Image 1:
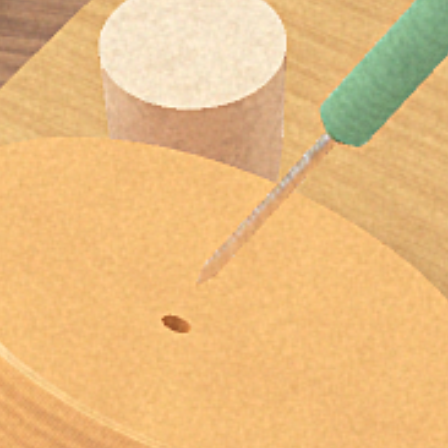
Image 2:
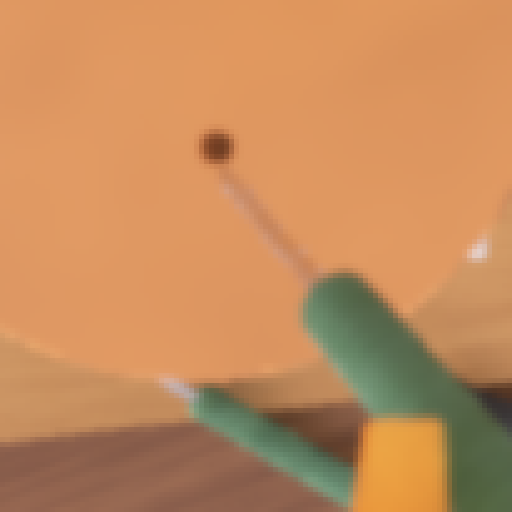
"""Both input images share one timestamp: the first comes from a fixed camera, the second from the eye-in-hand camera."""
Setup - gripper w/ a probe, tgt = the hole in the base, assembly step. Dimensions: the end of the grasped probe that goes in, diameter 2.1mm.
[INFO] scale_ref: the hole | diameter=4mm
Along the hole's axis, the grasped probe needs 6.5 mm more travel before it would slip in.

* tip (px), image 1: [196, 284]
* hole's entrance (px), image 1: [176, 324]
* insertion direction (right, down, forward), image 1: [-0.33, 0.85, 0.41]
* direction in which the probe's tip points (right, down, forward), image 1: [-0.53, 0.62, 0.58]
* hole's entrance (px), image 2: [216, 148]
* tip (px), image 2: [219, 169]
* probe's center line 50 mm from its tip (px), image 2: [407, 388]
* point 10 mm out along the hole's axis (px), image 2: [213, 182]
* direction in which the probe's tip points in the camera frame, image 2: [-0.40, -0.33, 0.86]
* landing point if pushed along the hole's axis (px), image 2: [221, 147]
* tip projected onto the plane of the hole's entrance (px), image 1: [179, 326]

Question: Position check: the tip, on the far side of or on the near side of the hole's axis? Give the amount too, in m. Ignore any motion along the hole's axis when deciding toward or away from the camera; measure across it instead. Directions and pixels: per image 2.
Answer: near side, 0.0001 m

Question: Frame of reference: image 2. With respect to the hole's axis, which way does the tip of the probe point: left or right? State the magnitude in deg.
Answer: left, 20°

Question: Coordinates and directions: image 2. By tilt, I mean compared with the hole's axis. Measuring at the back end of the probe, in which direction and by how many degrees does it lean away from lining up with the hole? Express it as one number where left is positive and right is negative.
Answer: -20°

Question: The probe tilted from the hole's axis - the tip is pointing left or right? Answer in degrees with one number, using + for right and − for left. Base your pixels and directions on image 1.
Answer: -16

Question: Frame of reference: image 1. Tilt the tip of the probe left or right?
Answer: Right

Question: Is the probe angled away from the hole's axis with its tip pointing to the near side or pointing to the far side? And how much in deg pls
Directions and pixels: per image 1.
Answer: far side, 12°

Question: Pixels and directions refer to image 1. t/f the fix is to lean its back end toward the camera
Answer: false
